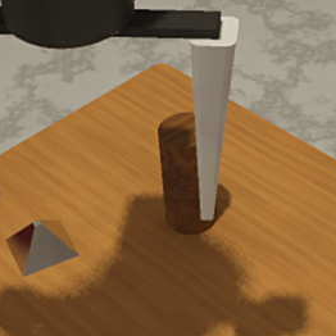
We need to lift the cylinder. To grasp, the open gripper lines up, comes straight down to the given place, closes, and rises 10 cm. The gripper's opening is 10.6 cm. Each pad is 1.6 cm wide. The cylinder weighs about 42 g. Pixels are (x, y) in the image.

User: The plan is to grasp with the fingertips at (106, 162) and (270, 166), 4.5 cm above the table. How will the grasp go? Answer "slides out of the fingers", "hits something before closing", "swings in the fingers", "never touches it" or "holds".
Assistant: holds
